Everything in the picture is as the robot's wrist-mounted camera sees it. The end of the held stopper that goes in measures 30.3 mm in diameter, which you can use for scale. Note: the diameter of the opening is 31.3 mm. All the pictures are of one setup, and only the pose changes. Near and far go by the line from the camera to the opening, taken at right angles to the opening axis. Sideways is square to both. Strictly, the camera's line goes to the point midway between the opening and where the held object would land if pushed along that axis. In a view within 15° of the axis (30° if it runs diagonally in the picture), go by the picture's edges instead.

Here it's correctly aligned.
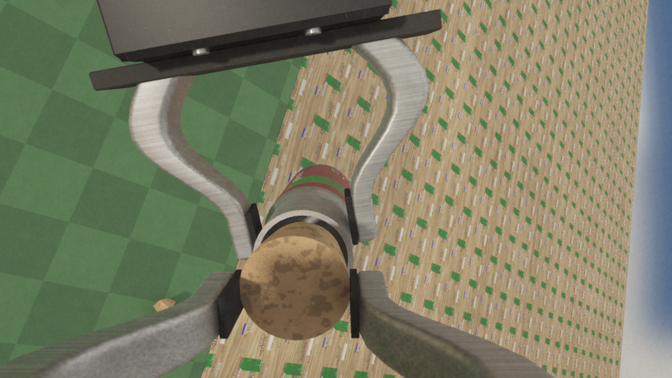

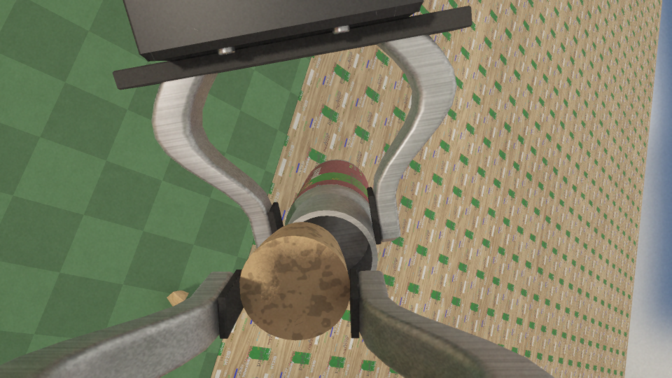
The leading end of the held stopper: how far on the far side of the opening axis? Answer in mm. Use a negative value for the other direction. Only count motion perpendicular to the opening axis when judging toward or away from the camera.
2.0
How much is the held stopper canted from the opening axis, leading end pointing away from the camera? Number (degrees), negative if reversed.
2
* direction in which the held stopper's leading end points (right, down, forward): [0.01, -0.19, 0.98]

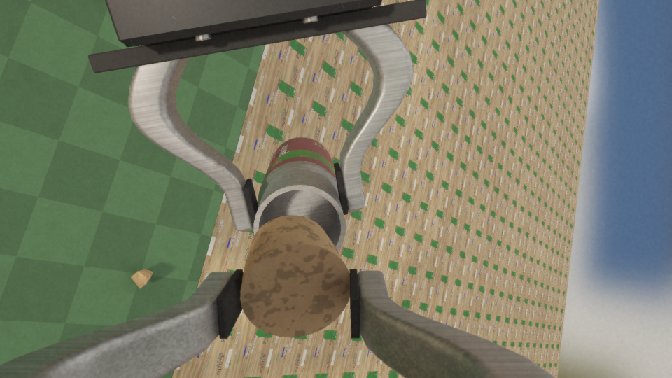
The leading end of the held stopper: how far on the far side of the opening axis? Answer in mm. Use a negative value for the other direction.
1.5
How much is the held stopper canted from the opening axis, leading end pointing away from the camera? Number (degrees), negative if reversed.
-6
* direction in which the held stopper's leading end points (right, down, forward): [-0.20, -0.37, 0.91]

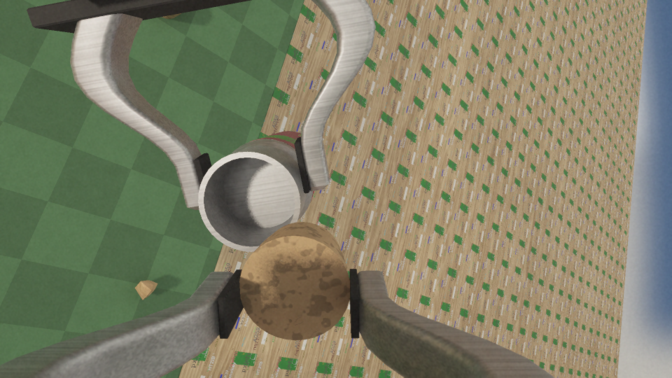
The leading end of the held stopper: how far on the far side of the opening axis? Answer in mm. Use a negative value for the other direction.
8.1
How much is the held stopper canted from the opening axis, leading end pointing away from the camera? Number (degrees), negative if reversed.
0
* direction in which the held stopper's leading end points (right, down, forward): [0.01, -0.19, 0.98]

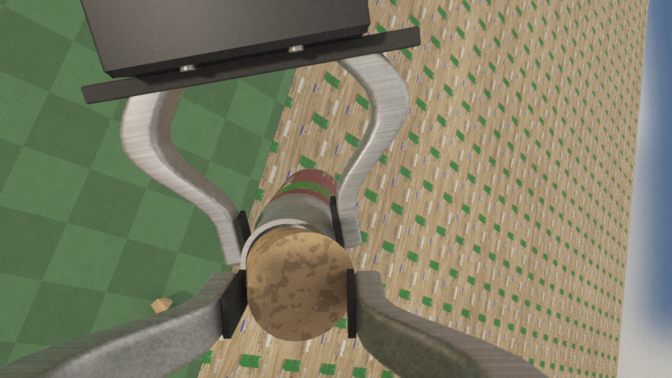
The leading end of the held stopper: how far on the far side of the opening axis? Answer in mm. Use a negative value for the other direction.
-2.4
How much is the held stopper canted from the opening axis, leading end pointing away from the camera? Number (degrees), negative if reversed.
13
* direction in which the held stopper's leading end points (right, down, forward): [-0.33, -0.08, 0.94]

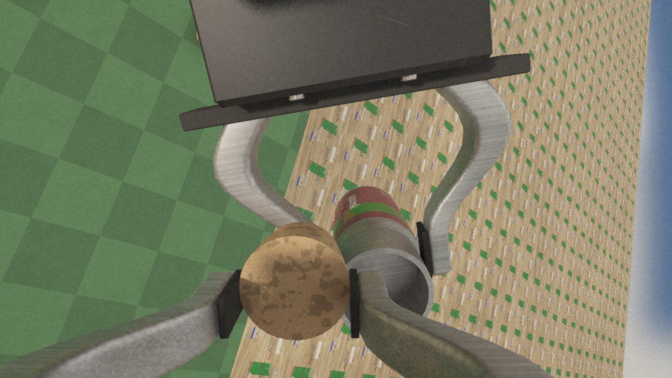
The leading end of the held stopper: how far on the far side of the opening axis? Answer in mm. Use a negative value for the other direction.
-13.2
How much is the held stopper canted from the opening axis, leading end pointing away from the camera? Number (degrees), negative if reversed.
0
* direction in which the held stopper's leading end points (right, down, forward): [-0.01, -0.19, 0.98]

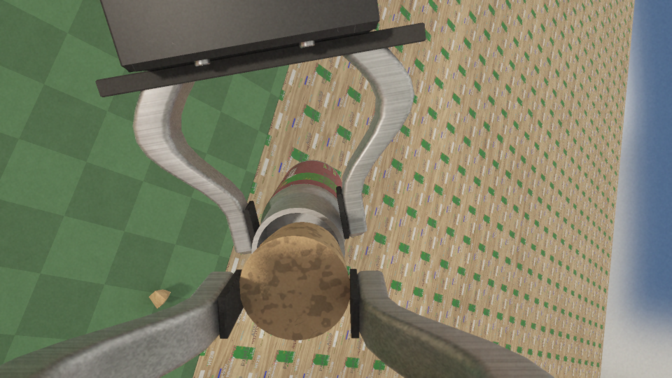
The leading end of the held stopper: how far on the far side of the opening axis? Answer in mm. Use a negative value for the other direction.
-2.6
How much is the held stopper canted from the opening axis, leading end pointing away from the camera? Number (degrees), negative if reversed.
1
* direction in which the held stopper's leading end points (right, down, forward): [0.01, -0.19, 0.98]

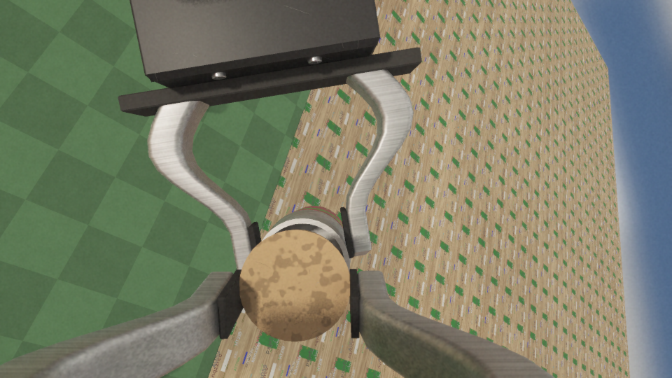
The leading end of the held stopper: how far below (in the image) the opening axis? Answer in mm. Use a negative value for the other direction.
0.0
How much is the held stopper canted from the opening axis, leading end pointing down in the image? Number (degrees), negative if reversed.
0
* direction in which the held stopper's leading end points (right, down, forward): [-0.03, 0.01, 1.00]
